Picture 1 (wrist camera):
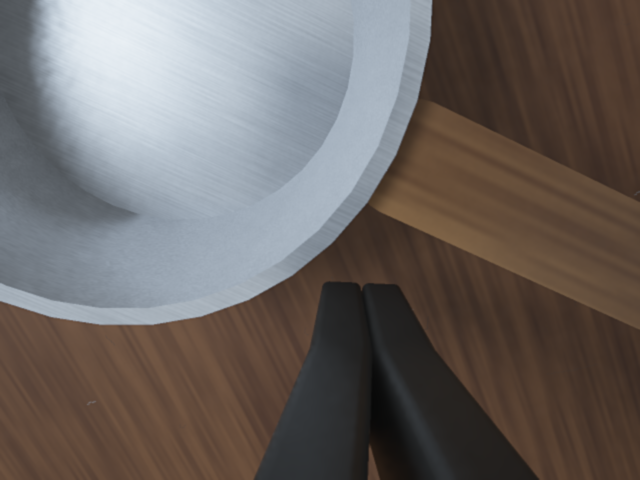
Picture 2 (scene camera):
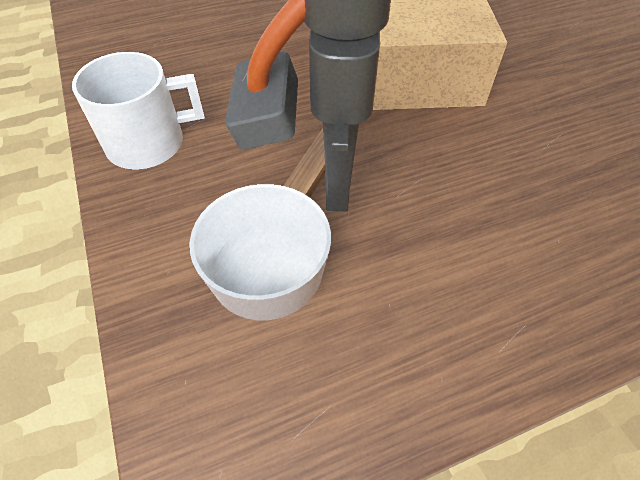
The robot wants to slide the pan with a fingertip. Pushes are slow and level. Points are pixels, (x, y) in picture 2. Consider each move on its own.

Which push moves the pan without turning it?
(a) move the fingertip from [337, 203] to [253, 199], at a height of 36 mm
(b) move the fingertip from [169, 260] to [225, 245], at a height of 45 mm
(b)

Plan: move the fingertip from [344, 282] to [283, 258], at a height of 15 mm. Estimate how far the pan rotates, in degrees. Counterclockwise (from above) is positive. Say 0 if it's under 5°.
0

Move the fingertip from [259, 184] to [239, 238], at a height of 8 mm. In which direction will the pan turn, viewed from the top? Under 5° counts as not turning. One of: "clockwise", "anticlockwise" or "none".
anticlockwise

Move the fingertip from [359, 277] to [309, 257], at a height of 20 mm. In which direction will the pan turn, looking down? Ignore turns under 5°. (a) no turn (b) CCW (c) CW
a

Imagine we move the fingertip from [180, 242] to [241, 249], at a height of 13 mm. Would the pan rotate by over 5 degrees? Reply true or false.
false

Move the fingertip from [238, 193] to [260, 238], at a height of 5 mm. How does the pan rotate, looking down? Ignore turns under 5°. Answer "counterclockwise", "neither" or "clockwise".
neither
